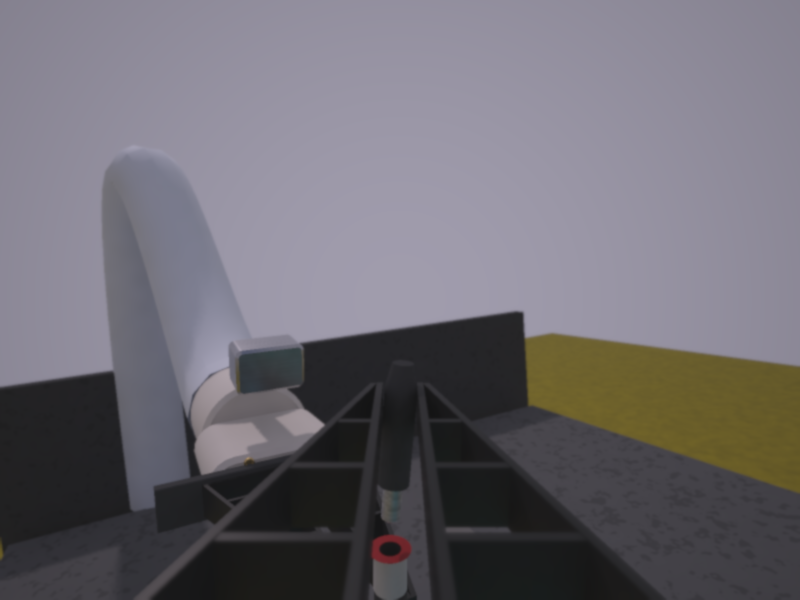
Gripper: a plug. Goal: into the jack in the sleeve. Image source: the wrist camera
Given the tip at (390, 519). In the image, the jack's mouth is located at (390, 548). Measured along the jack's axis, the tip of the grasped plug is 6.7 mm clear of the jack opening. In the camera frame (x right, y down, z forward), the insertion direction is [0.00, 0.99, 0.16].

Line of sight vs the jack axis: 53°
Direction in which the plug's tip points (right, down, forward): [-0.08, 0.99, 0.14]
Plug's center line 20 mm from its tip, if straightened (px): (390, 453)
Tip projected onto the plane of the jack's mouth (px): (390, 540)
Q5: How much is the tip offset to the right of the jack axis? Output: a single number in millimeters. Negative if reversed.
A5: 0.1
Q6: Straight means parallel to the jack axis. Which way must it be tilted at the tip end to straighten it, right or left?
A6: right
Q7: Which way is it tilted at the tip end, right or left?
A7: left
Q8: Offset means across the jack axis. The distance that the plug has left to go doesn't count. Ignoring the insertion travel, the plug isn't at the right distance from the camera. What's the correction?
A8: Bring it closer to the camera.
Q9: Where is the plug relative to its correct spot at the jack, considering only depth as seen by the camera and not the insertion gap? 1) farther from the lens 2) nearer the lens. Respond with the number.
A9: 1
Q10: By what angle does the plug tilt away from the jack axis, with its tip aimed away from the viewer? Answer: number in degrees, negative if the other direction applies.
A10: -1
